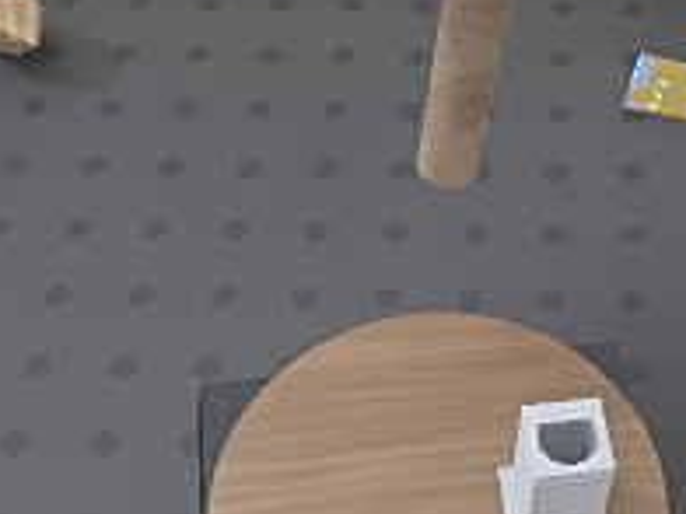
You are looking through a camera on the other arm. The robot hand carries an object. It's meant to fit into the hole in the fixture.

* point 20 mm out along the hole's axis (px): (580, 369)
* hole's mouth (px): (567, 436)
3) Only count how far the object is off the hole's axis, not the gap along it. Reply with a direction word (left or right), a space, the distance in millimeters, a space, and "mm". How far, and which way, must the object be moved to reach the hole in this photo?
right 22.8 mm
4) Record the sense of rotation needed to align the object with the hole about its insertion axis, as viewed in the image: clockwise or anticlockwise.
clockwise
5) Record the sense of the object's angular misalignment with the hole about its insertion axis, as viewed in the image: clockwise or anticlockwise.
anticlockwise
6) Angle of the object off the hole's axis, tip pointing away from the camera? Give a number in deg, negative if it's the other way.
-7.3
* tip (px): (447, 167)
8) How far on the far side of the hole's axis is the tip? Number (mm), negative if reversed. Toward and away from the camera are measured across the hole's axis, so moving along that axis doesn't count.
34.8
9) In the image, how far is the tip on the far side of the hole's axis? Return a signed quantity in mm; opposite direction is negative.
34.8
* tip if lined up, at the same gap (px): (580, 371)
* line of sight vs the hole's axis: 29.1 degrees
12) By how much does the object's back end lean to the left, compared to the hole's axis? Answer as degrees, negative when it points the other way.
-5.1
